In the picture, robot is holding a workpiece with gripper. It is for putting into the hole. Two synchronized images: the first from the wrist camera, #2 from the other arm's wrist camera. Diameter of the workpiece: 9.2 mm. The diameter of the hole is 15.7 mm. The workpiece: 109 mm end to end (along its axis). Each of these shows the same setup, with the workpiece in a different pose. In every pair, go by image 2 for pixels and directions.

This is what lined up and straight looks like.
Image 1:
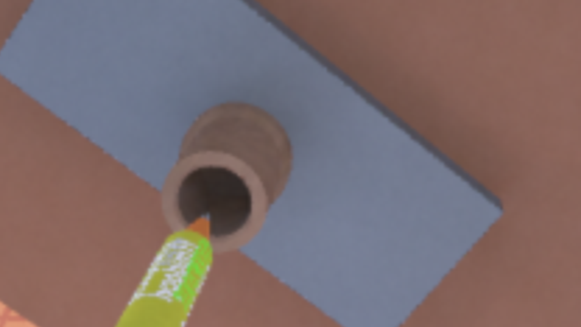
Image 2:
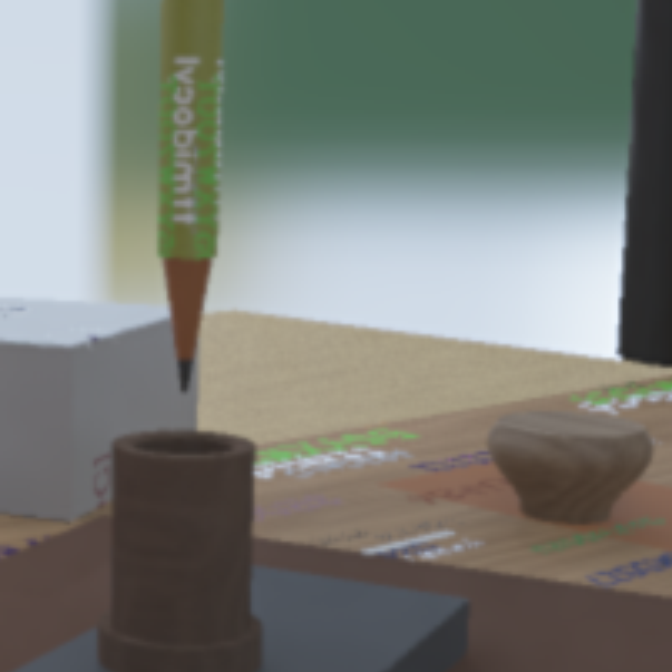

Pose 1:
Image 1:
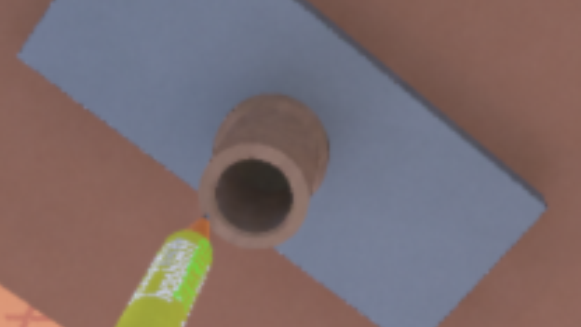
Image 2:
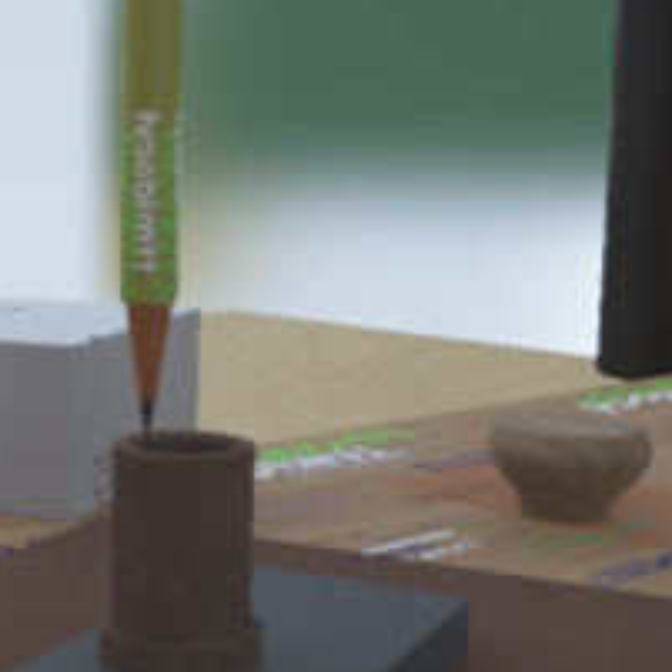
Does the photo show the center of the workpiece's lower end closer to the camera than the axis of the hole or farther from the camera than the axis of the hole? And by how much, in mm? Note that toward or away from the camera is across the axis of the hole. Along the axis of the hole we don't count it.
8.4 mm farther

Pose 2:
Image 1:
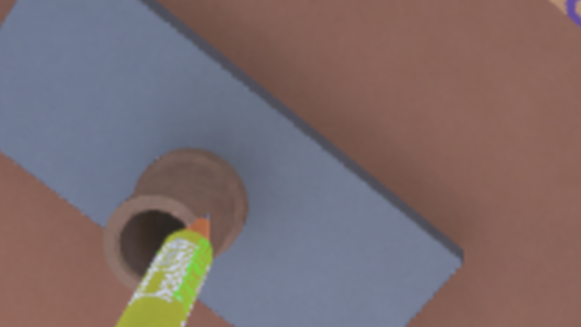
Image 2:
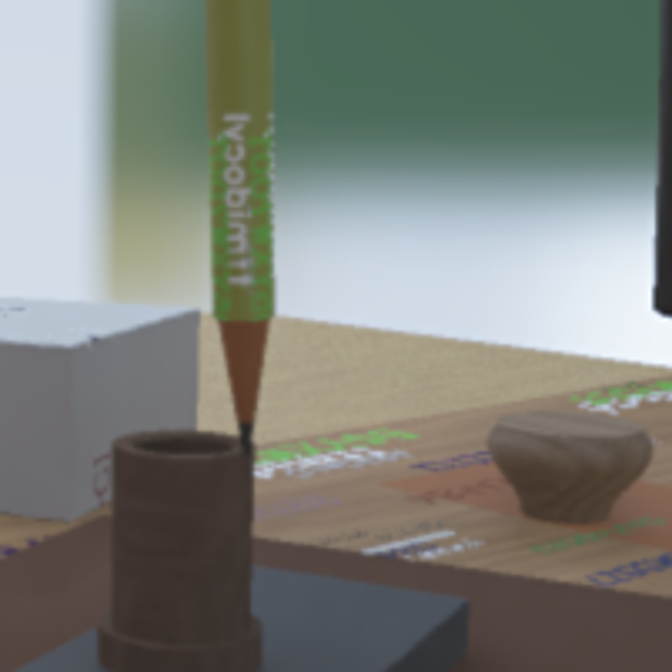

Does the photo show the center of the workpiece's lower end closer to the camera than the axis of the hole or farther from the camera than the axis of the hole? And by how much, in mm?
9.0 mm closer

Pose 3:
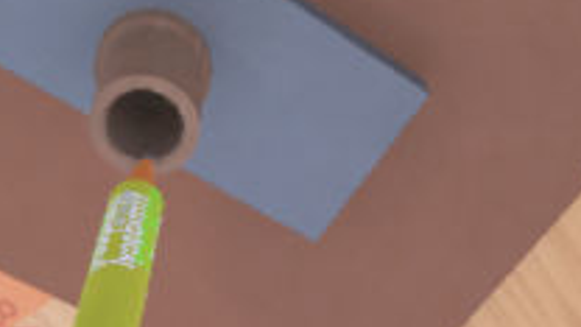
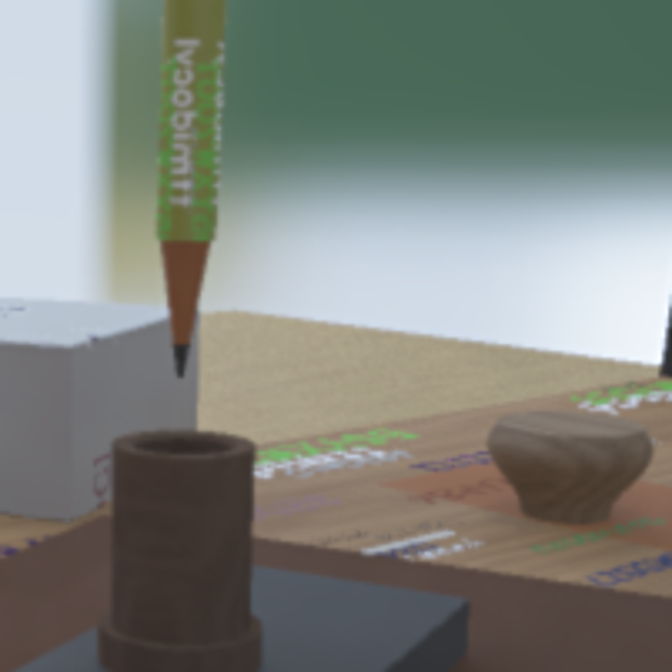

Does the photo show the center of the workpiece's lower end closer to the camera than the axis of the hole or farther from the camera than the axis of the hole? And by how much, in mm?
1.5 mm closer

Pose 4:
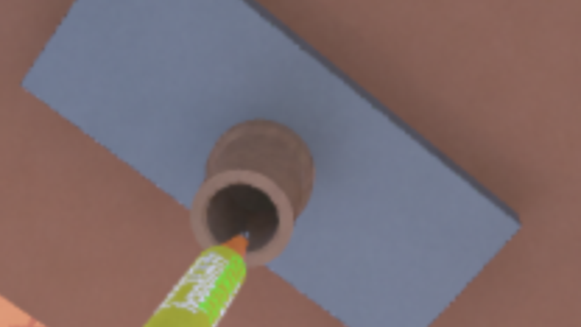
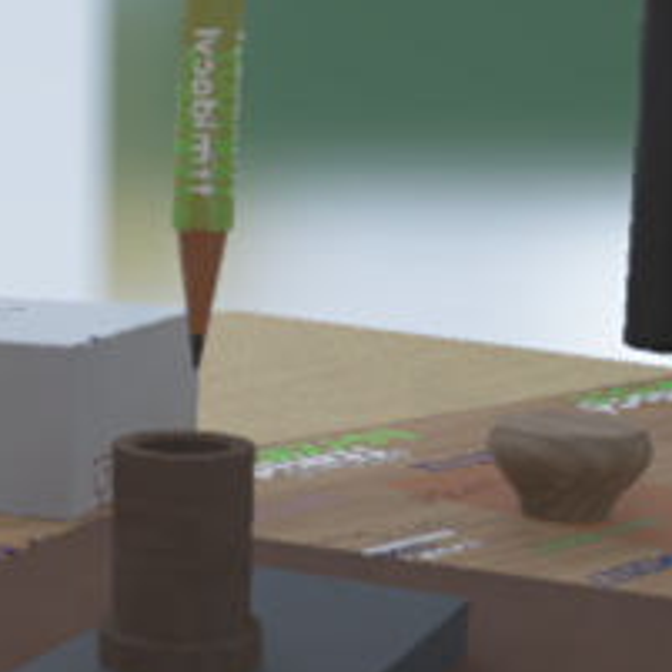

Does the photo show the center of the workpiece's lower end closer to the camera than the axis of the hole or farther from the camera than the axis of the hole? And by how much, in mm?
2.2 mm closer
